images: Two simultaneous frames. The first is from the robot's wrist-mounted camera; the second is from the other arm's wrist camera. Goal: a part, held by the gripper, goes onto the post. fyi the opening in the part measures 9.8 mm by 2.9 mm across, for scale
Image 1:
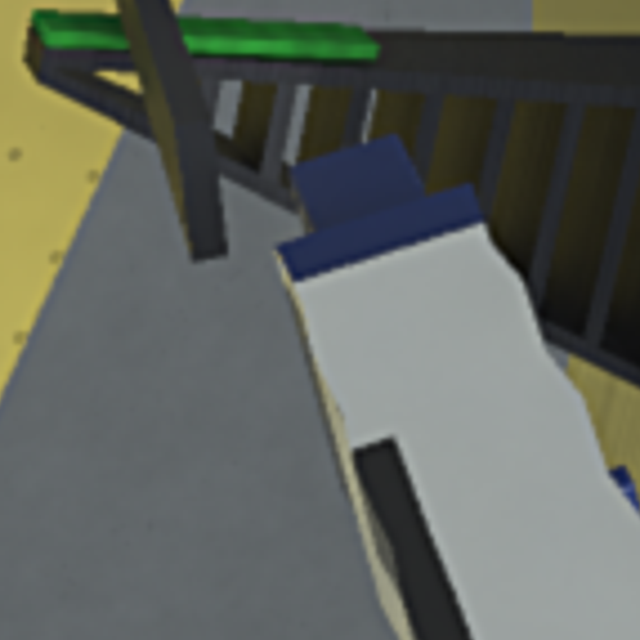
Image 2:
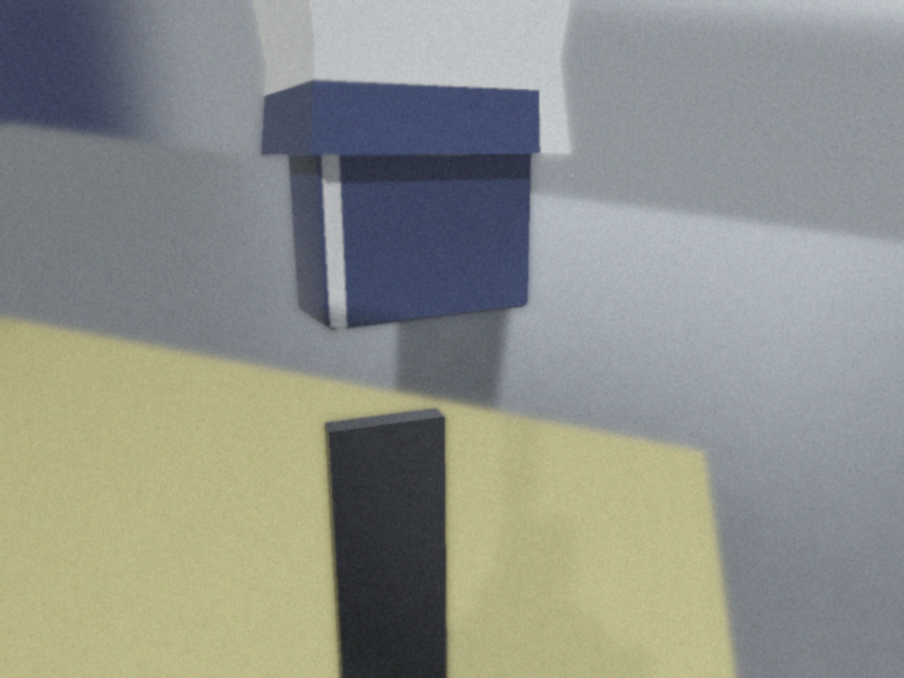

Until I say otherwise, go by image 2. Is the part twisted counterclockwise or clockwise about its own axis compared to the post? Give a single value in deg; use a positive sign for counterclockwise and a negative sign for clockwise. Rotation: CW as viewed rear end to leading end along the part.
+8
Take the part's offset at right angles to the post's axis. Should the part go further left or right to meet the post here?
left
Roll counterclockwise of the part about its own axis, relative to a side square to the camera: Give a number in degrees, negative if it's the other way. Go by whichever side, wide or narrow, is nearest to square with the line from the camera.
+25
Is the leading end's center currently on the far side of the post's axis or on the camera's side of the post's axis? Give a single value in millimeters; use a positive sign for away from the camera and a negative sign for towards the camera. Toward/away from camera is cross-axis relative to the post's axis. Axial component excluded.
-7.6
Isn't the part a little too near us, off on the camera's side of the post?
Yes
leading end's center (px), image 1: [368, 249]
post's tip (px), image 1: [201, 191]
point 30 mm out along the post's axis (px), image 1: [293, 482]
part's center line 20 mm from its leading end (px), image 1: [452, 449]
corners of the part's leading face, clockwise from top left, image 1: [284, 165], [397, 129], [448, 331], [339, 366]
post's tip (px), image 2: [385, 418]
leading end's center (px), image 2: [414, 309]
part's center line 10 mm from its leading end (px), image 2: [411, 145]
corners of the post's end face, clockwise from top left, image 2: [323, 421], [436, 406], [446, 416], [328, 432]
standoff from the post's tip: 10.2 mm
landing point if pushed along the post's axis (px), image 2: [417, 458]
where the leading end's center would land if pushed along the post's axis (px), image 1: [332, 165]
